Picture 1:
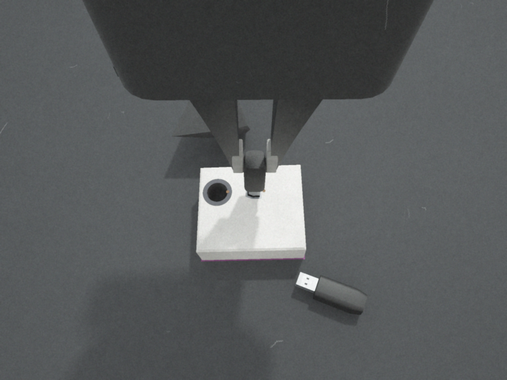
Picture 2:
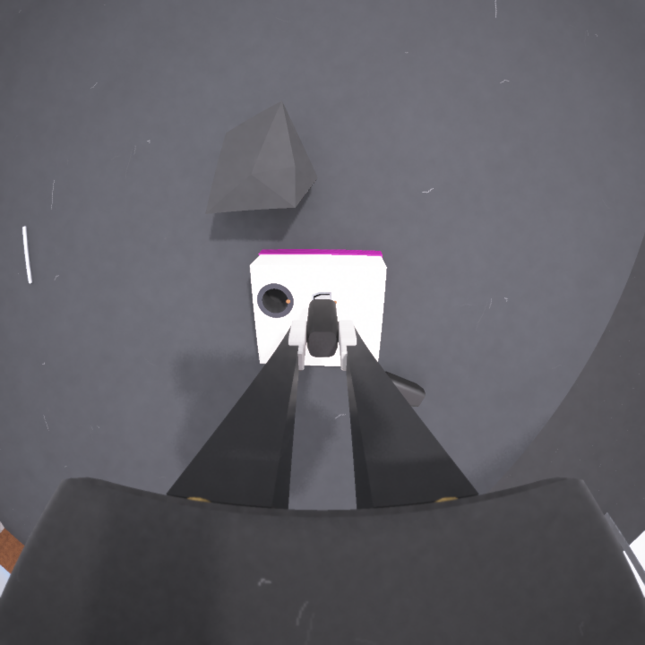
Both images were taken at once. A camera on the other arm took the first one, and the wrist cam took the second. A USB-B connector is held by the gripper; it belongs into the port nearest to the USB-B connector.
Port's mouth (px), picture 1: (253, 191)
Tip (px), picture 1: (254, 189)
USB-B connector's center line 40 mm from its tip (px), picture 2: (322, 343)
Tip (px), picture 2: (322, 302)

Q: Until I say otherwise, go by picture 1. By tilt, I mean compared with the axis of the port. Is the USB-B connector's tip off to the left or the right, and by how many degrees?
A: The left, 3.1°

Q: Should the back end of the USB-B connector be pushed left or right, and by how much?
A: Left, 3.1°
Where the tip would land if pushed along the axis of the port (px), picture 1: (254, 190)
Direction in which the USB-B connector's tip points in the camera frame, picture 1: [0.00, 0.40, 0.92]
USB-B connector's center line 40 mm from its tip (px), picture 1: (254, 160)
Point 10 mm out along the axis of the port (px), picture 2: (320, 310)
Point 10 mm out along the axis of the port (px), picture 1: (252, 184)
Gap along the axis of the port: 1.4 mm
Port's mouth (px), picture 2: (321, 301)
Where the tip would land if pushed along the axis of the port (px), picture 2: (322, 301)

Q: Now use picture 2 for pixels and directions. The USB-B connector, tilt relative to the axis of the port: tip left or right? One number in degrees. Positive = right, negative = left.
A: -3.1

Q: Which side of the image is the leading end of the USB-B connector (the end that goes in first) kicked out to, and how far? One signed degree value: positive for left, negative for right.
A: 3.1°

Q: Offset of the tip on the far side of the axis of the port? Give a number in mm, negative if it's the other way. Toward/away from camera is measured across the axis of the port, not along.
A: -0.3
